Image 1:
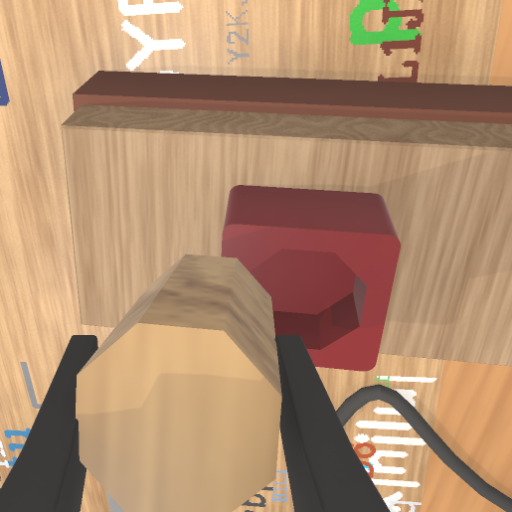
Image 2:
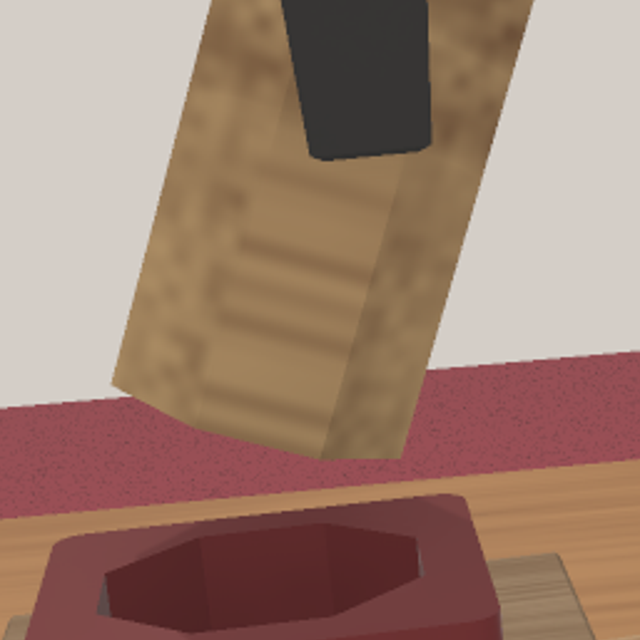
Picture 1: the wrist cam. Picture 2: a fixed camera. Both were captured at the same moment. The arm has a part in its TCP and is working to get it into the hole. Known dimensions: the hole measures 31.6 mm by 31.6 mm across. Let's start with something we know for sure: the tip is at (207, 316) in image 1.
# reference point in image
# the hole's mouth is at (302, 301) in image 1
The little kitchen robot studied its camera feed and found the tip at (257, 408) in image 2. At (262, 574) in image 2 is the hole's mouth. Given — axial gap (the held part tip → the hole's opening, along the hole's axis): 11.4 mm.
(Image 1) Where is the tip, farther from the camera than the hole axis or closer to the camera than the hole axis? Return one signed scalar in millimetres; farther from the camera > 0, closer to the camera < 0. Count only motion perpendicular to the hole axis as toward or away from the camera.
-1
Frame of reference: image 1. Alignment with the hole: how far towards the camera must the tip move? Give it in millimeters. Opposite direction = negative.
-1
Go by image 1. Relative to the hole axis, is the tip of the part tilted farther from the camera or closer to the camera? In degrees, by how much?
21 degrees farther
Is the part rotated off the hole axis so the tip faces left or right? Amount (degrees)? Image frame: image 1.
1 degree left
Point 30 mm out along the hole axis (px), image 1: (307, 381)
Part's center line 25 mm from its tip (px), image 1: (197, 349)
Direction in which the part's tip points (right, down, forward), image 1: [0.13, -0.11, 0.99]
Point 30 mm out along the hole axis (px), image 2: (225, 280)
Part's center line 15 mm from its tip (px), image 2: (294, 277)
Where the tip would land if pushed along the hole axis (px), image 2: (269, 507)
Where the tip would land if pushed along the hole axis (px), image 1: (211, 290)
